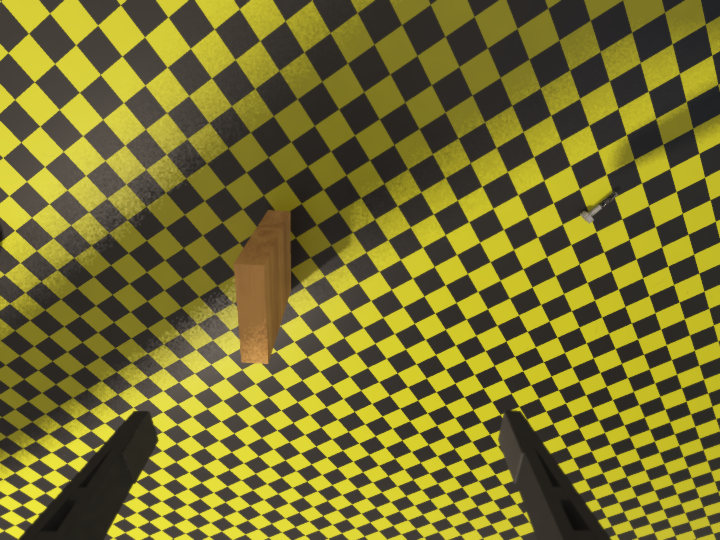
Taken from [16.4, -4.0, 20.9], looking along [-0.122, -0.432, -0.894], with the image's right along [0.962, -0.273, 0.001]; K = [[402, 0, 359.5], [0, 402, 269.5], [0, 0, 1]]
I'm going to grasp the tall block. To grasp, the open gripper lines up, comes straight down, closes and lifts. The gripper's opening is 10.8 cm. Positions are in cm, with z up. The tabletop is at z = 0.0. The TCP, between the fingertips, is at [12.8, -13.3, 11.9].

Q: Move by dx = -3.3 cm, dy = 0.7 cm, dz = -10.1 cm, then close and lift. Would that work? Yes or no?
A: Yes

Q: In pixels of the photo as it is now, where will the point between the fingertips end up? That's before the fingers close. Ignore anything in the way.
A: [278, 279]

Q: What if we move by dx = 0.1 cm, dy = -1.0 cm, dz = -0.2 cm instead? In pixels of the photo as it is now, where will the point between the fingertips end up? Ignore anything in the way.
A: [340, 441]

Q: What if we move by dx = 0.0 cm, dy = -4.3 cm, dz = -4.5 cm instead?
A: [363, 411]
